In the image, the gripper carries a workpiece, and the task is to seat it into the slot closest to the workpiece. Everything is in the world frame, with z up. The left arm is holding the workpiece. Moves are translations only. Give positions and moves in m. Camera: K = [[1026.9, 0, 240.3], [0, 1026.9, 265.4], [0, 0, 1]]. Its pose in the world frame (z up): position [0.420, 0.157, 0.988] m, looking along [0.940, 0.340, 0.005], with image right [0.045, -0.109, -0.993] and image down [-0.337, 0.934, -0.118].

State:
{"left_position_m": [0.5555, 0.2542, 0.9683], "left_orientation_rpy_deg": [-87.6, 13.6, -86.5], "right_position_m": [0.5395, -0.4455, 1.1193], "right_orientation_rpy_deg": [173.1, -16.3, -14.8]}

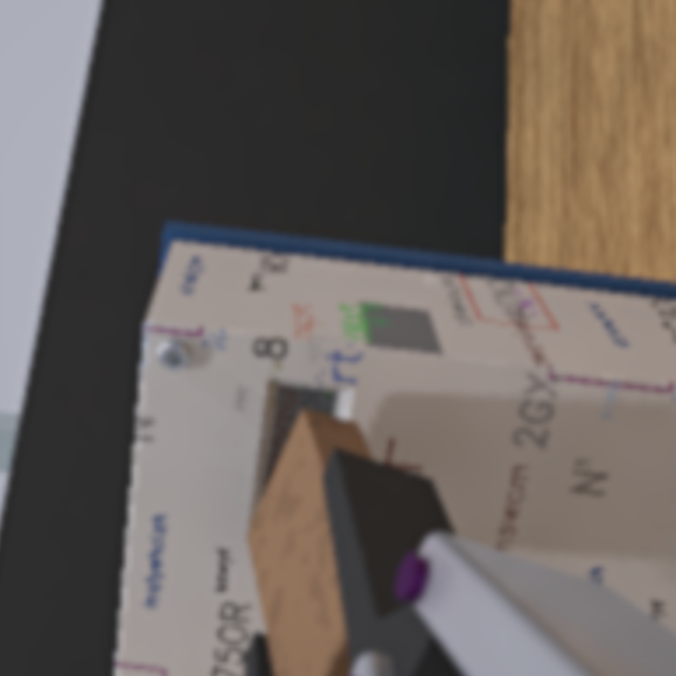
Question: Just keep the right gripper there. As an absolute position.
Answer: [0.5395, -0.4455, 1.1193]
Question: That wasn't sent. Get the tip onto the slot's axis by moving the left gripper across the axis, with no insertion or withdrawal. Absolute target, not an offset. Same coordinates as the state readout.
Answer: [0.5555, 0.2540, 0.9685]
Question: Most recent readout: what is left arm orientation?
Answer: [-87.6, 13.6, -86.5]
